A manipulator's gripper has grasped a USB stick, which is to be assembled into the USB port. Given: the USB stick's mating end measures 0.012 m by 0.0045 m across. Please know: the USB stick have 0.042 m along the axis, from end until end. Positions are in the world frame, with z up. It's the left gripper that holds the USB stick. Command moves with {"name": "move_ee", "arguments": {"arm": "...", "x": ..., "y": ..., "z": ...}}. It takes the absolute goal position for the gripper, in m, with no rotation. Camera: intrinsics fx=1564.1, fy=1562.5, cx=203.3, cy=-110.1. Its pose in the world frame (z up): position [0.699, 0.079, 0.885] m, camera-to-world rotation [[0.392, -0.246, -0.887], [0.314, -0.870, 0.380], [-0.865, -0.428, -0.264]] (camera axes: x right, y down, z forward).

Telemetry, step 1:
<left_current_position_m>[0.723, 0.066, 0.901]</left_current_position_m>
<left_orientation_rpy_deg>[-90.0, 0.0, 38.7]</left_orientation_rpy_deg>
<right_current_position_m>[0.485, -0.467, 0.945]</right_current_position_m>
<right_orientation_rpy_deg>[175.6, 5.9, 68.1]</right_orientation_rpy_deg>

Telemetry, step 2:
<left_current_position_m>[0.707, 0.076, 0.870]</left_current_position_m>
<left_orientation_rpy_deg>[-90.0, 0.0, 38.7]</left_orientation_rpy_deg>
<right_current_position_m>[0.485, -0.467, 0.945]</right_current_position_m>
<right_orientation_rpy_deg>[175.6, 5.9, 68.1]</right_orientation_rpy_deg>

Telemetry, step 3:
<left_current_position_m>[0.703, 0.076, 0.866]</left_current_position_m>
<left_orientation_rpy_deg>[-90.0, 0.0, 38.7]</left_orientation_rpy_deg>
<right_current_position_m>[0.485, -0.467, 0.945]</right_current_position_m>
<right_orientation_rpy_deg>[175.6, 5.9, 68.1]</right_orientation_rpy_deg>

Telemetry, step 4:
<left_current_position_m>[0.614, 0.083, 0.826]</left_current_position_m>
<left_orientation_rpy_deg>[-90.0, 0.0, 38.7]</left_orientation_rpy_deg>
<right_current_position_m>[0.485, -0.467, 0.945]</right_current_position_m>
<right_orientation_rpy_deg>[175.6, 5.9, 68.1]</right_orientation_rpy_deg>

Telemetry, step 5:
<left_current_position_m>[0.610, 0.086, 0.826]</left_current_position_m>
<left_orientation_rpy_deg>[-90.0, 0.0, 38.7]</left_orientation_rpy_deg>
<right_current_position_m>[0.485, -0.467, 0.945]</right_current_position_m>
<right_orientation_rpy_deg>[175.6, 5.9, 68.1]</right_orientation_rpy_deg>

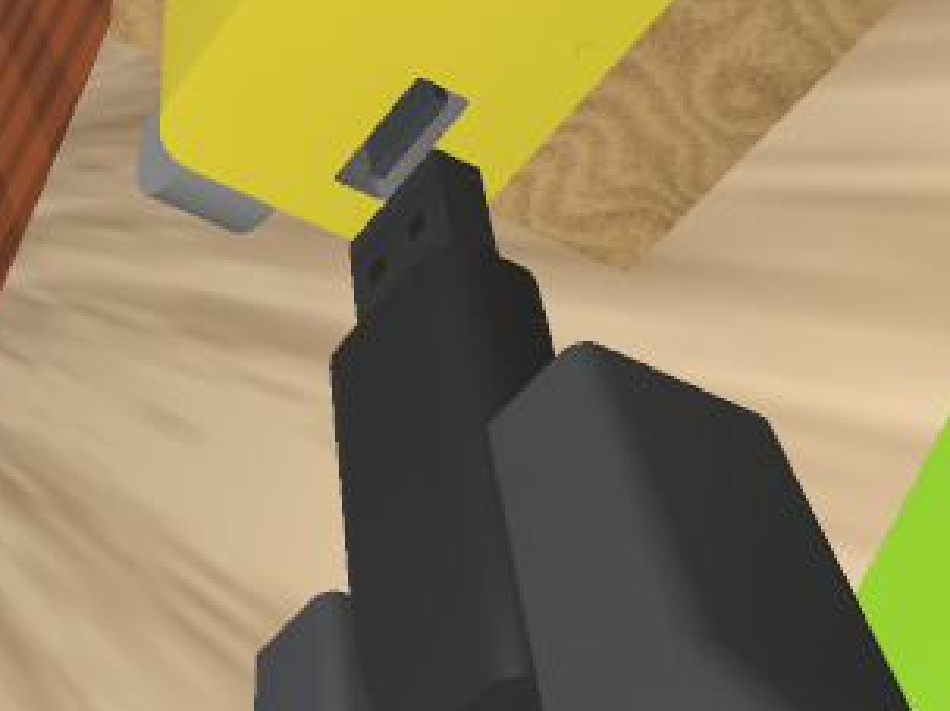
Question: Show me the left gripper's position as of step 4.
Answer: [0.614, 0.083, 0.826]
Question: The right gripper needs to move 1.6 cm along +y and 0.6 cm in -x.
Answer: {"name": "move_ee", "arguments": {"arm": "right", "x": 0.479, "y": -0.451, "z": 0.945}}
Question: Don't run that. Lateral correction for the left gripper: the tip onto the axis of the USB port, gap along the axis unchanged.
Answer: {"name": "move_ee", "arguments": {"arm": "left", "x": 0.610, "y": 0.086, "z": 0.826}}
